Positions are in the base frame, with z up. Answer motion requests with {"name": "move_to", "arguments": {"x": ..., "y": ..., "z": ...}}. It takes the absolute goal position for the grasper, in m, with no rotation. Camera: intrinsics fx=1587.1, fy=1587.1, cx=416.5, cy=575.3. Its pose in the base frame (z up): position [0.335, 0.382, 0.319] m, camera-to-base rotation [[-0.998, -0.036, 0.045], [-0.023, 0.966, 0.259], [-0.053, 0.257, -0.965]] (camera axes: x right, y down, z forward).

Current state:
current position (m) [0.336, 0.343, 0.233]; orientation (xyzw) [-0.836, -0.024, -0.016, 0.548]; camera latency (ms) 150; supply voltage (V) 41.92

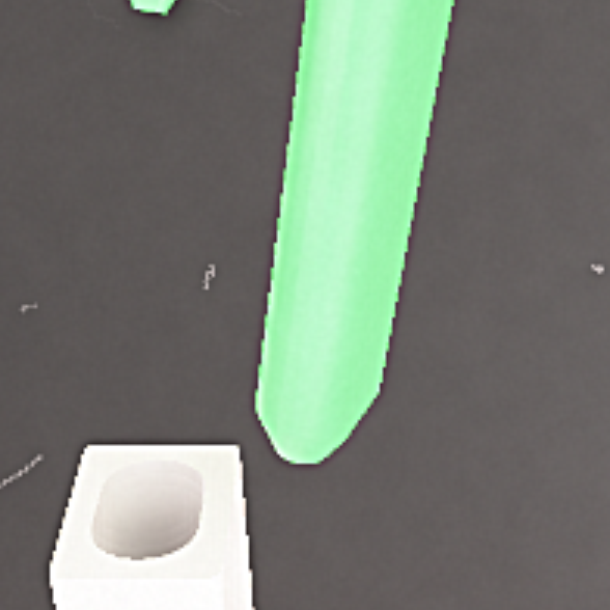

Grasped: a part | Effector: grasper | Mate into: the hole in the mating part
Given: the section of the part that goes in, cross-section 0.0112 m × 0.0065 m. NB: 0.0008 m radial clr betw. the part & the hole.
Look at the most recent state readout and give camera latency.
150 ms
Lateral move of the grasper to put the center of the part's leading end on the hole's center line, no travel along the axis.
{"name": "move_to", "arguments": {"x": 0.348, "y": 0.344, "z": 0.234}}
